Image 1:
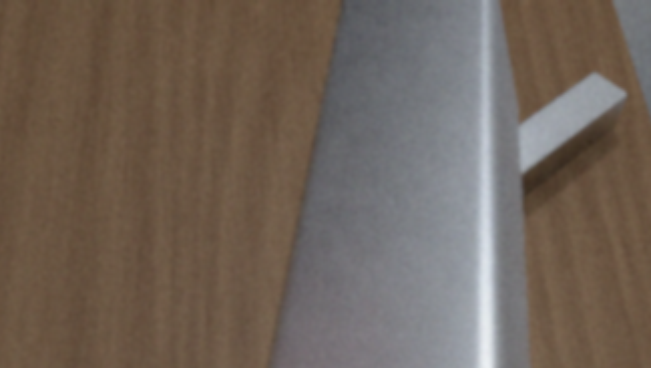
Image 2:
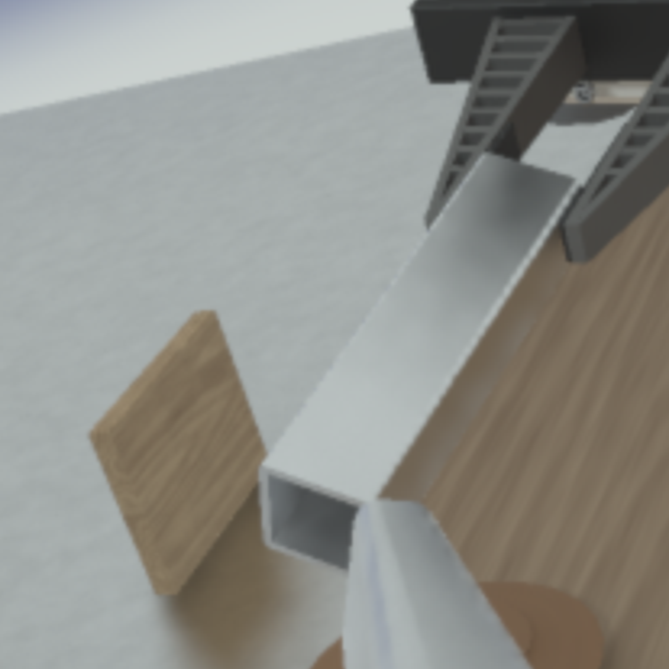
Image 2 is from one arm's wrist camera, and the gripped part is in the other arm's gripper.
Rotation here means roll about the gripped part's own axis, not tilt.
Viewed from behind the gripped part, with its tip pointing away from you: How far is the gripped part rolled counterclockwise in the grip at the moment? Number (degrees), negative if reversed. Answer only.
17
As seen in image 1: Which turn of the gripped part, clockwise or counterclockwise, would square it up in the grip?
Clockwise
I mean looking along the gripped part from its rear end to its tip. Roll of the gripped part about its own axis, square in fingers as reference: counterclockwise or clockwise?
Counterclockwise
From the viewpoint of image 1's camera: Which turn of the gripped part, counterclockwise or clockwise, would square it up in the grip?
Clockwise
